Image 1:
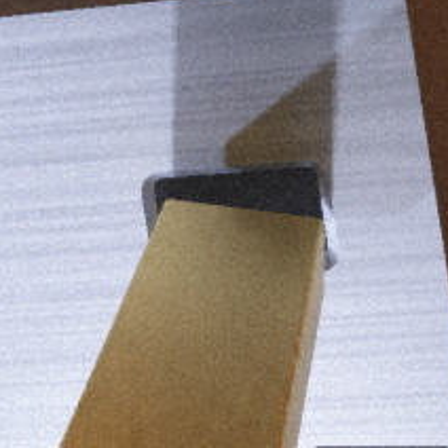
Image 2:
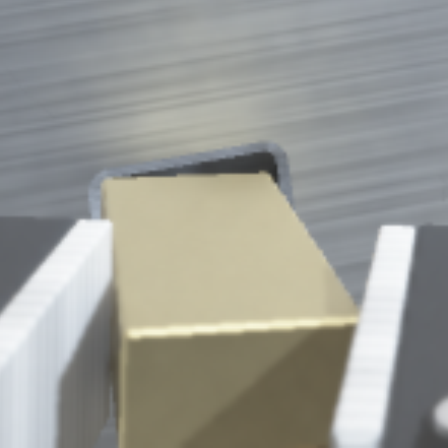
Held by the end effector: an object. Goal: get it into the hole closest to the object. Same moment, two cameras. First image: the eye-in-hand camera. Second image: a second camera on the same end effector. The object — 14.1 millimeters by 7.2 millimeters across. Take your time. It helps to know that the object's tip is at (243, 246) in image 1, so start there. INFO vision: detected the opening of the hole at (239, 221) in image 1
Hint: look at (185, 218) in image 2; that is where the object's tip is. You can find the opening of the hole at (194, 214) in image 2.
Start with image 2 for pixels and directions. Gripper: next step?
Swing the object's rear end 5° to the left, pivoting on its tip. Turn it 9° anticlockwise, as seen from its rear end. Shift the object 0.7 mm to the right. Then guide it straight in.
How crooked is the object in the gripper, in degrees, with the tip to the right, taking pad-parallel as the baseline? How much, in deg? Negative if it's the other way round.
-15
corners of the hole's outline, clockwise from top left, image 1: (150, 184), (315, 171), (329, 260), (164, 271)
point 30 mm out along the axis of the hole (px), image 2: (188, 314)
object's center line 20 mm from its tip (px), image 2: (205, 275)
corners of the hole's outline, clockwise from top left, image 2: (98, 182), (274, 151), (288, 245), (112, 278)
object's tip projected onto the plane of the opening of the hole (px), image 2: (186, 209)
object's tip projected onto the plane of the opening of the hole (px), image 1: (246, 226)
